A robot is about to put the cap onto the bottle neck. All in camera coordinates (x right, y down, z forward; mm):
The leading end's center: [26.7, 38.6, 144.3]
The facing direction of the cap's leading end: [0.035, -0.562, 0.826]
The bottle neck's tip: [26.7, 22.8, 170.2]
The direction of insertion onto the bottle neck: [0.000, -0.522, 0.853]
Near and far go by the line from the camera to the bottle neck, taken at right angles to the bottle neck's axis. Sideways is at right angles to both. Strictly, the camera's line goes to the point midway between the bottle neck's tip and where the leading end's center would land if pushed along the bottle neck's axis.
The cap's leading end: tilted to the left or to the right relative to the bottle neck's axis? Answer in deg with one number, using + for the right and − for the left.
+3
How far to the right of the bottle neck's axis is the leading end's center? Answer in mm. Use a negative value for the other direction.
0
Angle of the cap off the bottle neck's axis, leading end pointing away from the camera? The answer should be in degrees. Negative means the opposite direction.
-2
